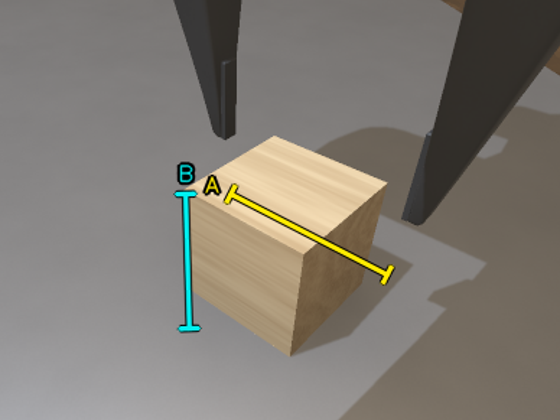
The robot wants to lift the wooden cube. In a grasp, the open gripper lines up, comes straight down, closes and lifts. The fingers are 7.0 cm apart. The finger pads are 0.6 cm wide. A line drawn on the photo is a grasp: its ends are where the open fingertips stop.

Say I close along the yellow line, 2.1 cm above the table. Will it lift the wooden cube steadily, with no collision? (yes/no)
yes
